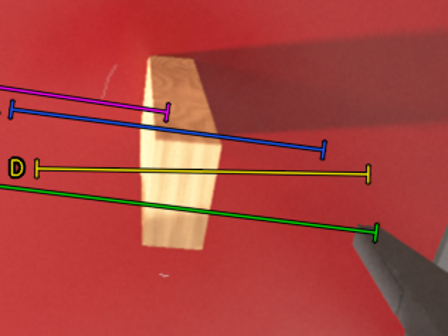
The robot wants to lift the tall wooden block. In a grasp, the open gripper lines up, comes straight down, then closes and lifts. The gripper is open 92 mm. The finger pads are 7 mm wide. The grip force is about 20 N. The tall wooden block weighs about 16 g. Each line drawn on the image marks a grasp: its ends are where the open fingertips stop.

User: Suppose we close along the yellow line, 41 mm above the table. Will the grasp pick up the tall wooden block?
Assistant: Yes
